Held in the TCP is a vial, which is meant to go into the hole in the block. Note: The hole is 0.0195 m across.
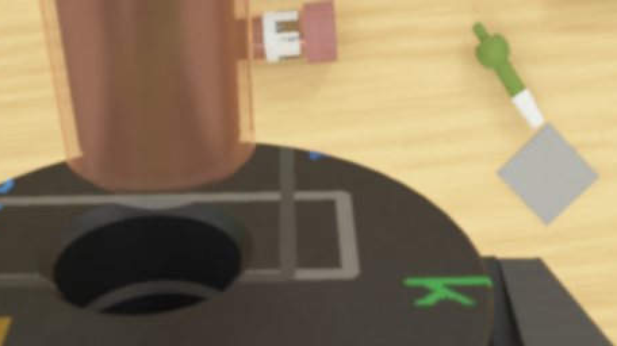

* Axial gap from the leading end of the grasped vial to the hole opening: 11.3 mm
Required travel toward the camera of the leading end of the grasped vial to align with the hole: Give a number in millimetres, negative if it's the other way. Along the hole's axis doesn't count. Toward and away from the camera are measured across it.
-1.3
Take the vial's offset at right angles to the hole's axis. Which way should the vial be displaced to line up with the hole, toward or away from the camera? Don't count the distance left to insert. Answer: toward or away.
away
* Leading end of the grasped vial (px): [161, 154]
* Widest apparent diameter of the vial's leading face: 170 px
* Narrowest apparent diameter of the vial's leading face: 76 px
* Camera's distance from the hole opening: 9.9 cm
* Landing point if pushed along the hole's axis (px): [173, 256]
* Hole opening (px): [146, 251]
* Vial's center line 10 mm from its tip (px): [150, 49]
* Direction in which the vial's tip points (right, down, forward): [0.01, 0.78, 0.63]
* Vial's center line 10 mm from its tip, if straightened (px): [150, 49]
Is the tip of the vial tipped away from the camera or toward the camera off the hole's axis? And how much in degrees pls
Toward, 1°
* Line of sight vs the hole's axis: 58°
